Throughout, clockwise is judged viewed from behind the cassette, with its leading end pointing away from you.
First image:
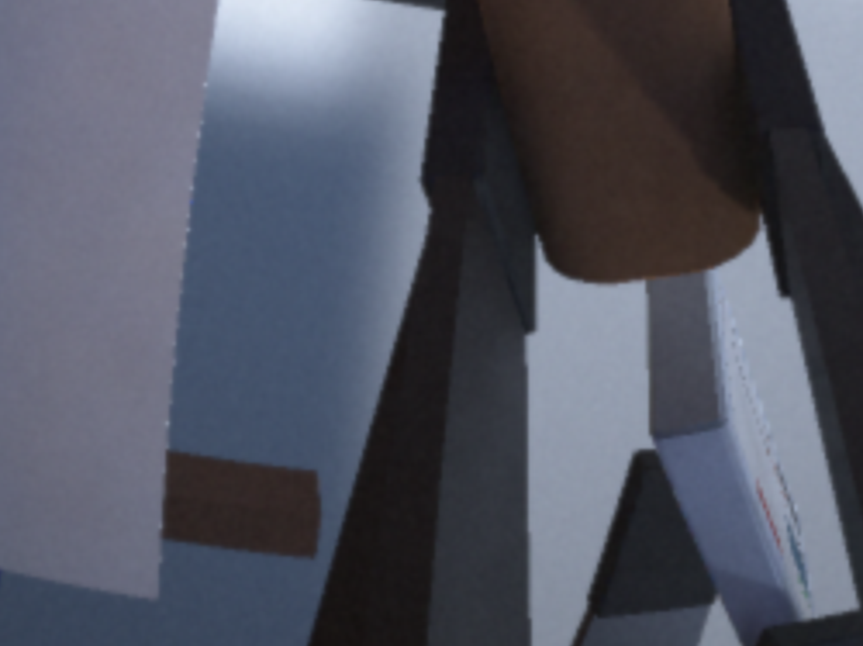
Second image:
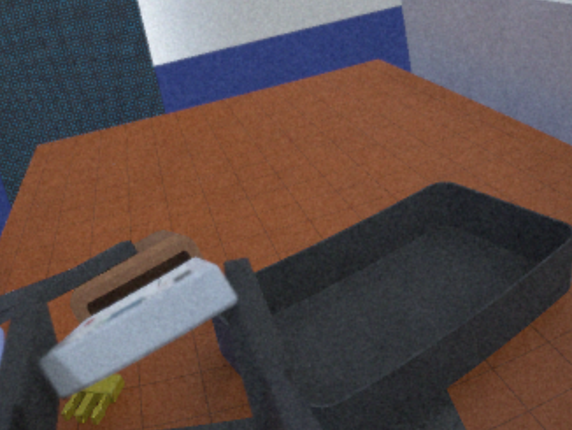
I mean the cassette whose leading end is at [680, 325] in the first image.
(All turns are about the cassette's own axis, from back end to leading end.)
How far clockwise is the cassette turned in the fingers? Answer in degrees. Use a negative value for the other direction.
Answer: -22
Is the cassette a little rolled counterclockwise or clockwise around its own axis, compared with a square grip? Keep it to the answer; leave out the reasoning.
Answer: counterclockwise
